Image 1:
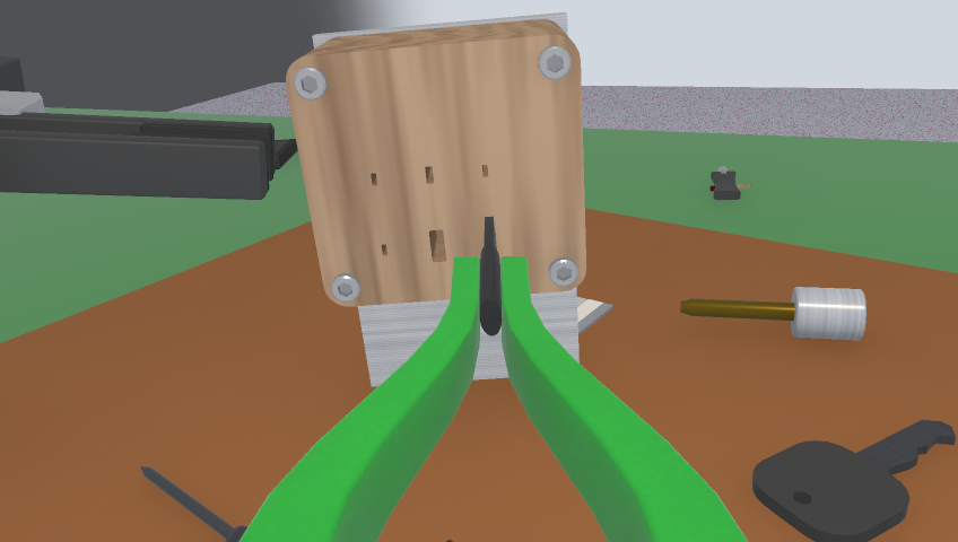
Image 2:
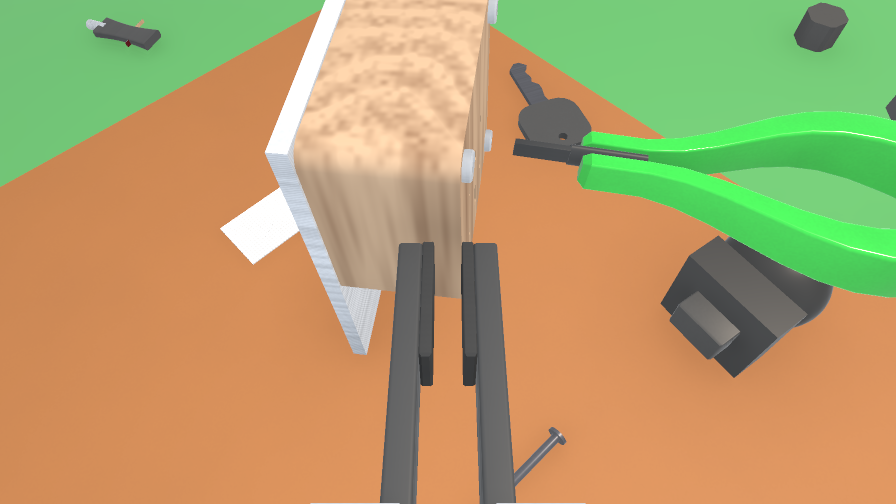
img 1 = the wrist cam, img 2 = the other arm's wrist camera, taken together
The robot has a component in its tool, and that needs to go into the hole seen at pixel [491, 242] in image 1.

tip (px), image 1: (490, 227)
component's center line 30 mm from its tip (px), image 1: (490, 298)
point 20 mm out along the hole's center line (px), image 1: (491, 278)
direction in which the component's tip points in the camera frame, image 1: [0.01, -0.48, 0.88]
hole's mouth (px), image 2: (479, 161)
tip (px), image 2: (514, 146)
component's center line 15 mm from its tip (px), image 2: (567, 154)
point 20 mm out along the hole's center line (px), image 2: (548, 167)
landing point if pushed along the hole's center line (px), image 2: (480, 143)
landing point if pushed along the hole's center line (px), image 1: (489, 212)
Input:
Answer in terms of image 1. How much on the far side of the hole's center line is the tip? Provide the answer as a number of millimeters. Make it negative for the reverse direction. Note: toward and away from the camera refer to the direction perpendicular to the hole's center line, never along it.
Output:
-7.2
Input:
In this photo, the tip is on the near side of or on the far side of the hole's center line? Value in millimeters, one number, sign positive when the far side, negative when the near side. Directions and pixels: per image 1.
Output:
-7.2
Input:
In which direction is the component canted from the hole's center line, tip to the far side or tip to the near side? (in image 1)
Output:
near side
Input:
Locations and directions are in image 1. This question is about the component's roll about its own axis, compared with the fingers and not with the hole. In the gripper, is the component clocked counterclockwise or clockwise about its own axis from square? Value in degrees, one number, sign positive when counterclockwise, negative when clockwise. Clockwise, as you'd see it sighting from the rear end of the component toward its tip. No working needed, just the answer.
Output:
4.8
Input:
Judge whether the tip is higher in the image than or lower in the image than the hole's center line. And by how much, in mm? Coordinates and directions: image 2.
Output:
higher, 5.0 mm
